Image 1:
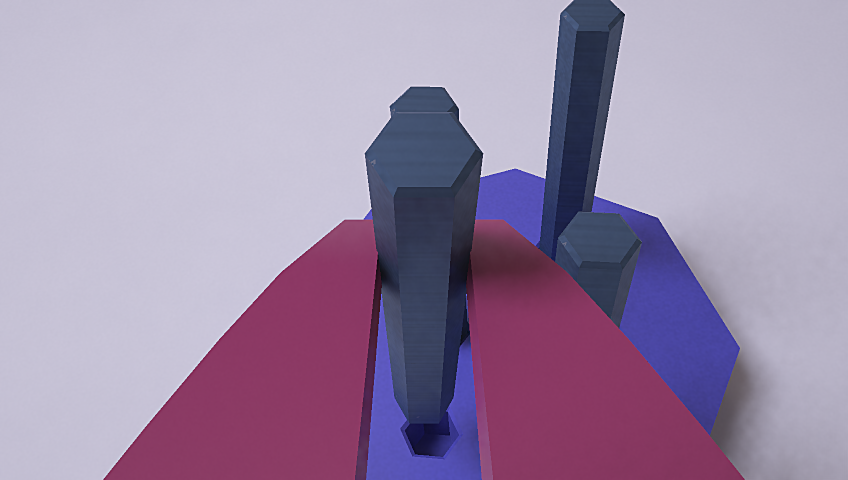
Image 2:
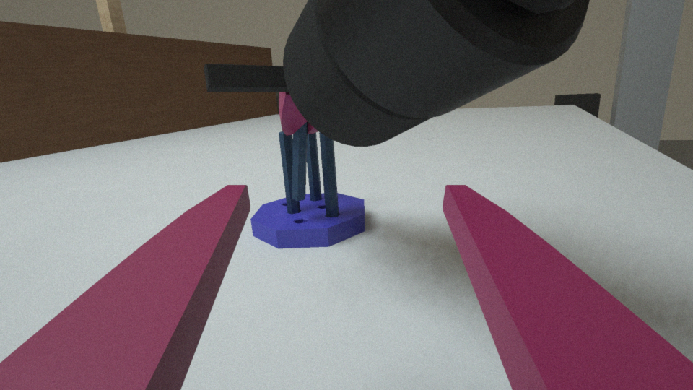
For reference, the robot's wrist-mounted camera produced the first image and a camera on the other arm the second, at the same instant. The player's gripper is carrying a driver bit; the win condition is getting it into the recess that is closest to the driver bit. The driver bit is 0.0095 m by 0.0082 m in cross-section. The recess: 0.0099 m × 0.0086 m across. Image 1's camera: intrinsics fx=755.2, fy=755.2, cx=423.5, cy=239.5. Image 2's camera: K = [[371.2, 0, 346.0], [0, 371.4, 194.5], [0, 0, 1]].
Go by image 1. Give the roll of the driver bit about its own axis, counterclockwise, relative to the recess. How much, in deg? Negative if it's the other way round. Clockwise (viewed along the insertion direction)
6.3
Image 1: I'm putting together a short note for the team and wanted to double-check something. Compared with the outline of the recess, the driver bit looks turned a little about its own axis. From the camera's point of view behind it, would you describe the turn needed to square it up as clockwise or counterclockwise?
Clockwise
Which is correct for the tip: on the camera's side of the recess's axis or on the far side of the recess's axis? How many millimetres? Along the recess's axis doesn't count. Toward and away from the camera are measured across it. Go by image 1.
camera's side, 1.5 mm
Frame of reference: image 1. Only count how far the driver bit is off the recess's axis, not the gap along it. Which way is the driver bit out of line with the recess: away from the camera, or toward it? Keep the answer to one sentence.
It is out of line toward the camera.
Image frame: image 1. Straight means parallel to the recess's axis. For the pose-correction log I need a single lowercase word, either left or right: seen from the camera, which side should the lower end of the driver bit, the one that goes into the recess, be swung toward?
right
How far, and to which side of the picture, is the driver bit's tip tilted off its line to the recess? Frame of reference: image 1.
2.4° to the left
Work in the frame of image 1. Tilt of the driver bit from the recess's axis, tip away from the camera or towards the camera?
away
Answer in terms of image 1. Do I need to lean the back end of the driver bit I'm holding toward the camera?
No.
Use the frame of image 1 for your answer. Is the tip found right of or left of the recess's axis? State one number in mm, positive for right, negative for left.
-0.5
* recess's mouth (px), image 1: (431, 431)
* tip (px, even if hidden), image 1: (424, 398)
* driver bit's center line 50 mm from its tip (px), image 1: (424, 260)
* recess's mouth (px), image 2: (300, 220)
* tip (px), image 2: (298, 198)
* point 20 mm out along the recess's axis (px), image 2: (297, 192)
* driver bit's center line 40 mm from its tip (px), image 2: (300, 140)
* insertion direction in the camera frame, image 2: [0.06, 0.96, 0.29]
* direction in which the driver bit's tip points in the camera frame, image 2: [-0.07, 0.91, 0.40]
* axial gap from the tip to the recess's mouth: 16.3 mm
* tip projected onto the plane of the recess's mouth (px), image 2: (301, 221)
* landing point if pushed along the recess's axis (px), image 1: (430, 439)
